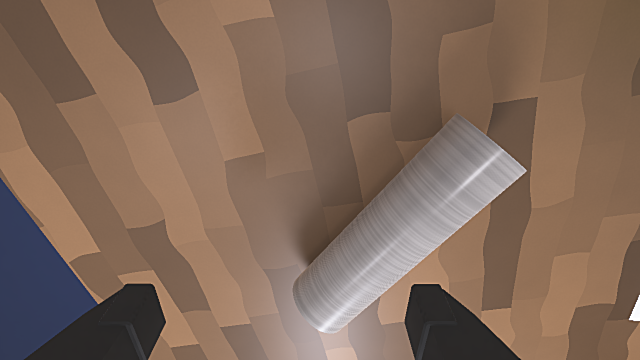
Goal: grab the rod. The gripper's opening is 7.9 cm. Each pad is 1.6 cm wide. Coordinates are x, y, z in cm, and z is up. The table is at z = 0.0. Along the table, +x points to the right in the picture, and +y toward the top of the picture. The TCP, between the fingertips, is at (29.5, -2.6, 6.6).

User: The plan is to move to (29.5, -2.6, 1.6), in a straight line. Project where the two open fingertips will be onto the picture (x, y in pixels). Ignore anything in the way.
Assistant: (208, 214) and (379, 214)

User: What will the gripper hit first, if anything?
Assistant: The rod
